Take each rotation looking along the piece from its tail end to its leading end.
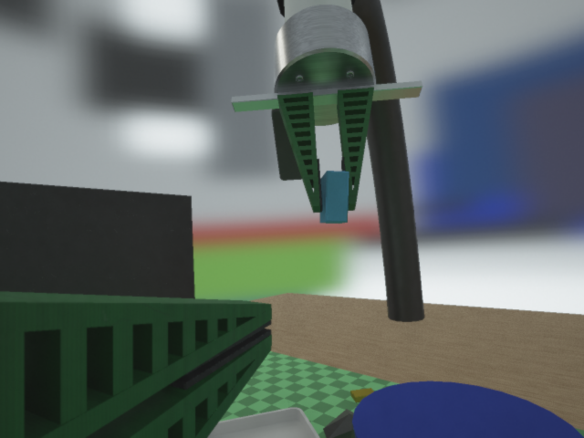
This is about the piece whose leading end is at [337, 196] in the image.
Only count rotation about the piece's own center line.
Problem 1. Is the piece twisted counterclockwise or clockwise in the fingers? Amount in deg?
Counterclockwise, 5°
